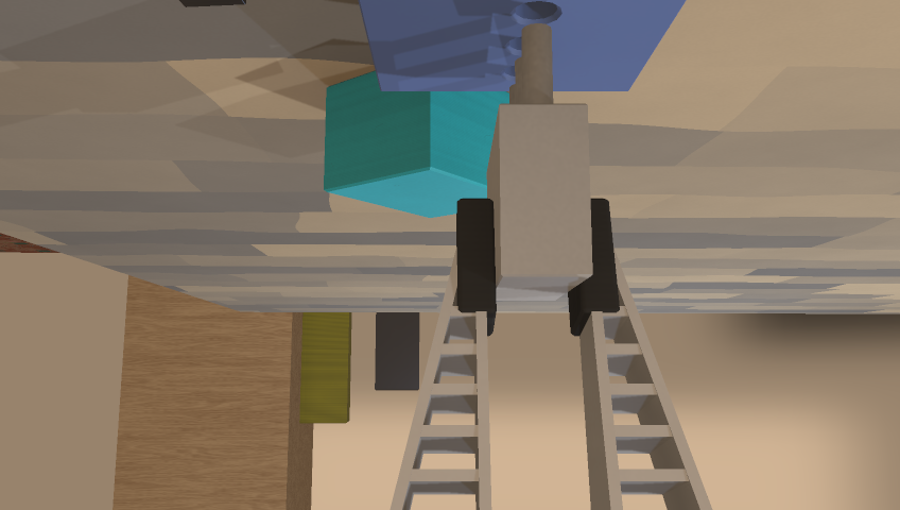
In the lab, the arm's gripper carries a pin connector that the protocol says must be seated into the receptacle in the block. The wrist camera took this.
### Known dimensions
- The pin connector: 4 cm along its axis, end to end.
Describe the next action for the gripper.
It's lined up and straight, so push it straight in.

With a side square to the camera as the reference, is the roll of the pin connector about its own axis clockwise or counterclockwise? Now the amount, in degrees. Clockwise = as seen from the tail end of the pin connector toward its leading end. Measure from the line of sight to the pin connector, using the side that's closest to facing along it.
Clockwise, 6.4 degrees

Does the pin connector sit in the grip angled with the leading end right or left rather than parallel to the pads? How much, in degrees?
0.0 degrees

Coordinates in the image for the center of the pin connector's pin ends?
(528, 61)

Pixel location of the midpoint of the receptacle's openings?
(528, 46)

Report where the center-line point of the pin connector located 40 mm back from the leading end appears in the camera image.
(532, 289)

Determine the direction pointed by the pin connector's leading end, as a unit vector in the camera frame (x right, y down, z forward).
[0.00, -0.99, 0.16]

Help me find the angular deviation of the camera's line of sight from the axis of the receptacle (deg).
65.5 degrees

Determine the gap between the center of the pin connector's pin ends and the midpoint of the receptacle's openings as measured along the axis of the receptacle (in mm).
2.9 mm

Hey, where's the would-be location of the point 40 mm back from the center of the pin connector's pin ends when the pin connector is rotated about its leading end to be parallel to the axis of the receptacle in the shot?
(532, 289)

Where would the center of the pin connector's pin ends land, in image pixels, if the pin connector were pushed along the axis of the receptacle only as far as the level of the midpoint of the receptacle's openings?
(528, 45)
